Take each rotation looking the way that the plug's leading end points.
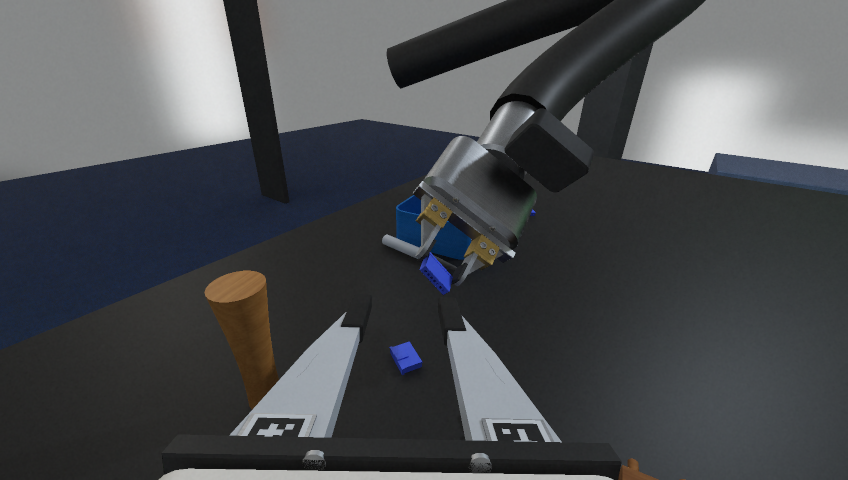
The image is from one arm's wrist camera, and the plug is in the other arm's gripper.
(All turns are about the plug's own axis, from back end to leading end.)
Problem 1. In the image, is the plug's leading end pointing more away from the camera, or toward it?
Toward
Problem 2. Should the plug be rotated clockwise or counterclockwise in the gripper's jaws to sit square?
Clockwise
